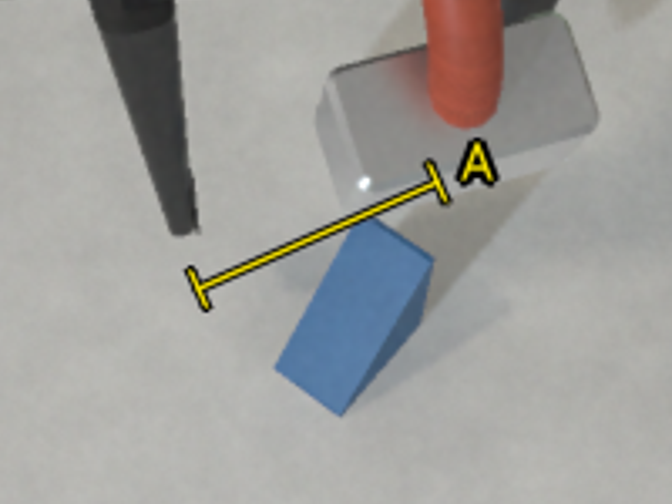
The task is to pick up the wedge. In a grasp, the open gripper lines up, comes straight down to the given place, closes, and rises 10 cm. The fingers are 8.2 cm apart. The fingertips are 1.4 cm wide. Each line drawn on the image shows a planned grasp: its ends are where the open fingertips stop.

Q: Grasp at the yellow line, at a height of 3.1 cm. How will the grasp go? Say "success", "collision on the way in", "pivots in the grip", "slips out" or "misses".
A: slips out
